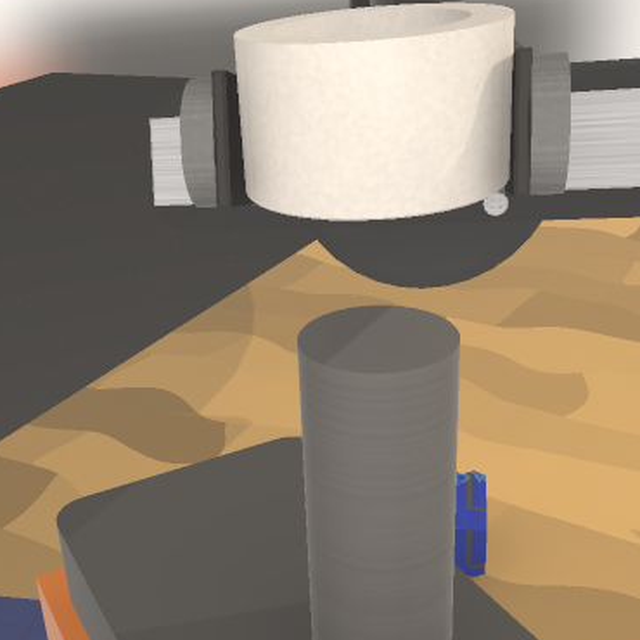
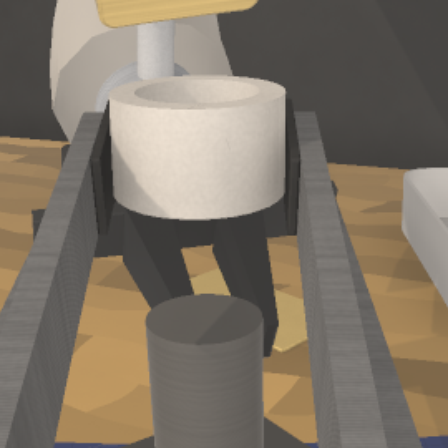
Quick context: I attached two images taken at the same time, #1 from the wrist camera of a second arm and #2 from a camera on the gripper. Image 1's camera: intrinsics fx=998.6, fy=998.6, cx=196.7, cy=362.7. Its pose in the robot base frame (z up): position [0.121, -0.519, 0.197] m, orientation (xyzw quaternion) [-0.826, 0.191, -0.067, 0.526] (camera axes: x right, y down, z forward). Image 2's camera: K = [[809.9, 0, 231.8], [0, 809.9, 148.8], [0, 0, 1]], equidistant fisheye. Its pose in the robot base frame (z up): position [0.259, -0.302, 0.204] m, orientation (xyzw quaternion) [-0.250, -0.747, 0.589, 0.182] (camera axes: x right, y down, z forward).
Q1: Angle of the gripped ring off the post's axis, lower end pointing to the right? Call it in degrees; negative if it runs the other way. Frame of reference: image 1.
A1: 1
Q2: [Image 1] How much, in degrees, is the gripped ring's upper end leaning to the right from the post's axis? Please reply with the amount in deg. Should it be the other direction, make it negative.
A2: -1
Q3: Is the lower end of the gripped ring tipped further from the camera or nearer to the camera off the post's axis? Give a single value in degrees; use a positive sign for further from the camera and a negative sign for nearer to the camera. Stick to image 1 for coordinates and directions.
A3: -1
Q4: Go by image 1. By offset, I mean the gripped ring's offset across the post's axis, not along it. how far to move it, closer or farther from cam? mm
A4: farther, 5 mm
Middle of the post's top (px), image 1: (377, 336)
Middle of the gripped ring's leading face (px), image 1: (374, 182)
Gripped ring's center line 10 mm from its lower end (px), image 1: (372, 97)
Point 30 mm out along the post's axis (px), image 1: (374, 110)
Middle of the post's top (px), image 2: (203, 317)
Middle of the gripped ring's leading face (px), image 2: (199, 191)
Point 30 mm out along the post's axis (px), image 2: (198, 158)
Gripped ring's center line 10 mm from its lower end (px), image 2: (198, 136)
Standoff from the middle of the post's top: 23 mm
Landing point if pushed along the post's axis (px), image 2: (203, 306)
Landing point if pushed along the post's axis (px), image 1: (376, 353)
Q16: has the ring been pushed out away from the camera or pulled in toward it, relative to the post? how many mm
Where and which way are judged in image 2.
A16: pushed out away from the camera, 5 mm
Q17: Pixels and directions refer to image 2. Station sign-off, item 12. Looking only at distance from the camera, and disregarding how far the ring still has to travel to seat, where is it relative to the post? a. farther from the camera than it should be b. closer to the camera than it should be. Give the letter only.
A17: a
